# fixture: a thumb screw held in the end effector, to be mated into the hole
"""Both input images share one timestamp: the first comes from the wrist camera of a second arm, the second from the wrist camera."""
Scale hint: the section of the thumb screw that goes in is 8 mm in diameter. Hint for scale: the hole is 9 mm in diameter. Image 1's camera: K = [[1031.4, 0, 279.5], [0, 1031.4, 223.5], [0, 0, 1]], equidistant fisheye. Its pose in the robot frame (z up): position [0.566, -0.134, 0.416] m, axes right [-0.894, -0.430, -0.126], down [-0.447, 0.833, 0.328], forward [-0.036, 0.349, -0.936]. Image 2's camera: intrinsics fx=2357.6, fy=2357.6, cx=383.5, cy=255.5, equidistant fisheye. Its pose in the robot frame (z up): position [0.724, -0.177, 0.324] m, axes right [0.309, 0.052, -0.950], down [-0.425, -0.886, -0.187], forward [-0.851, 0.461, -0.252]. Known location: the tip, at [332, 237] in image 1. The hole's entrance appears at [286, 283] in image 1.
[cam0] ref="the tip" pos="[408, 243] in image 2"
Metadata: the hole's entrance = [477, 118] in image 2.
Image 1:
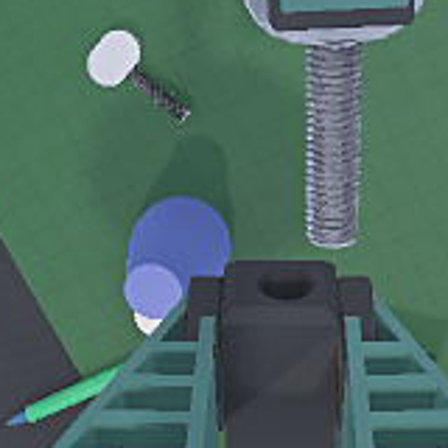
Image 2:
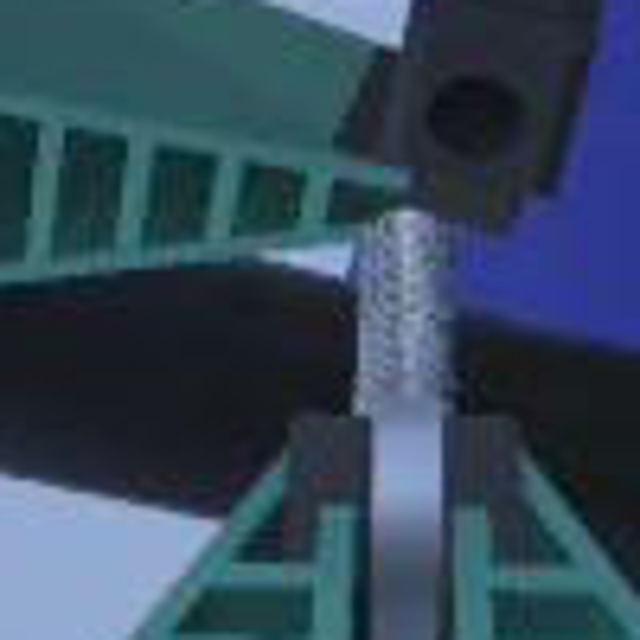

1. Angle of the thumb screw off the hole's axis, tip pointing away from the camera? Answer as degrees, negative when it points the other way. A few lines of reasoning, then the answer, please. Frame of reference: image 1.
Tip at [332, 237]
30 mm back along its center line: [334, 43]
If it were straight, that would be at [338, 51]
The difference has a component of 9.1 px farther from the camera
At about 2.73 px/mm, that's 9.1 / 2.73 = 3.3 mm
Its rear end leans asin(3.3 / 30) = 6° that way, so its tip points closer to the camera
=> -6
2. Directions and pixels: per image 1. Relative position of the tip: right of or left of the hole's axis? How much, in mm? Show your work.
Tip at [332, 237], hole at [286, 283]
Gap along the axis ≈ 11.0 mm
Pushed straight in, it lands at [330, 296]
Its miss has a component of 44.6 px right
Scale that way ≈ 6.35 px/mm
Offset = 44.6 / 6.35 = 7.0 mm
=> 7.0 mm right
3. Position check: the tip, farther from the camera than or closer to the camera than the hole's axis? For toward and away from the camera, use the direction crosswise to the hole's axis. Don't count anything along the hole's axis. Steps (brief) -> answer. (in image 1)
Image 1: tip at [332, 237], hole at [286, 283]
Image 2: tip at [408, 243], hole at [477, 118]
Let g be the gap along the axis, d the offset away from image 1's camera, and s the offset to the right in image 1
s ≈ 7.0 mm
In image 1 it looks 7.0 mm out along the axis: 0.82 g + 0.58 d - 0.02 s = 7.0
In image 2 it looks -3.9 mm across the axis (right is positive): 1.0 d - 0.08 s = -3.9
Solving: g = 11.1 mm, d = -3.3 mm
=> Closer
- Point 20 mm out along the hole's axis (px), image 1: [286, 173]
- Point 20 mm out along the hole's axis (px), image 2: [453, 249]
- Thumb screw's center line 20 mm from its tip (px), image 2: [406, 391]
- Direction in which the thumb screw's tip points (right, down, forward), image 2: [0.02, -0.59, 0.81]
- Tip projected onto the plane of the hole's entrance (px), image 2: [423, 173]
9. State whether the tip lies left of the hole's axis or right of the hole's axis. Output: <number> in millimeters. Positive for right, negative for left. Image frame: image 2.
-3.8
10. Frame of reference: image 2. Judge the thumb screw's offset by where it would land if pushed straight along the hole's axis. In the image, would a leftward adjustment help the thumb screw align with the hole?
No
